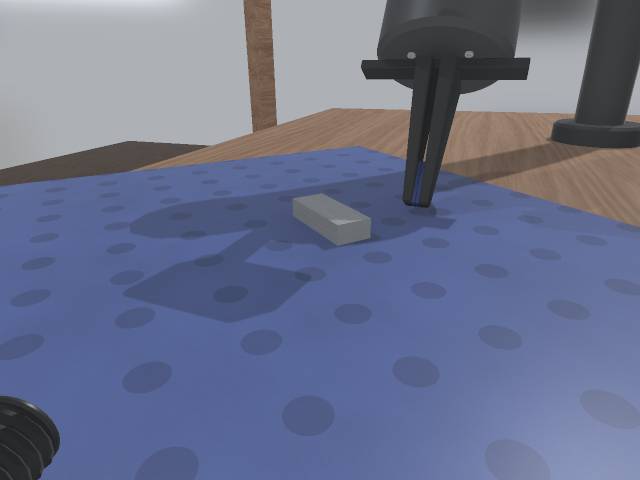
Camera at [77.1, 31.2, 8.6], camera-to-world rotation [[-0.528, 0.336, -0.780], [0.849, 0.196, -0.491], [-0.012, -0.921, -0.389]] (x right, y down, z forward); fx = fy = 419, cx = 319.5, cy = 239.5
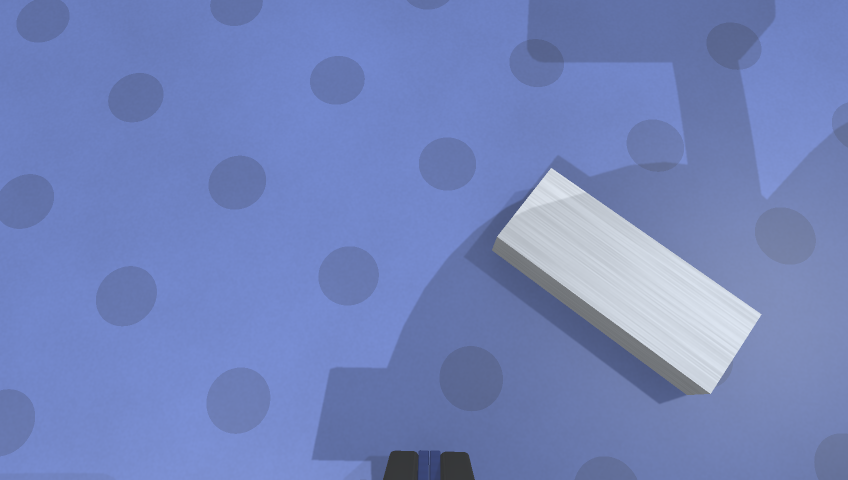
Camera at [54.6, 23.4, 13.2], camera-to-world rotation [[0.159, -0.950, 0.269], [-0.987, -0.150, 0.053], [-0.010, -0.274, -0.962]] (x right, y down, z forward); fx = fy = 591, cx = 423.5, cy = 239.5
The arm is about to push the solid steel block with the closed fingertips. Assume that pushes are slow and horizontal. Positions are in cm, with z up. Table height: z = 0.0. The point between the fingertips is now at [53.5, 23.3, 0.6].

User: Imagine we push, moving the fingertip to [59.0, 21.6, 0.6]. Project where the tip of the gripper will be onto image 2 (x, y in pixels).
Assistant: [542, 222]

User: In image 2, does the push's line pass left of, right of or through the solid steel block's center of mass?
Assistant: Left of it

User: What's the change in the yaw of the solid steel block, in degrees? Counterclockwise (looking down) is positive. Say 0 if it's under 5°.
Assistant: -31

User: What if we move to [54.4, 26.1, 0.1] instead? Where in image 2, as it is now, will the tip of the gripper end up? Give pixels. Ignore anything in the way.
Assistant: [307, 399]

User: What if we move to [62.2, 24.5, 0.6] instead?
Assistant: [434, 79]
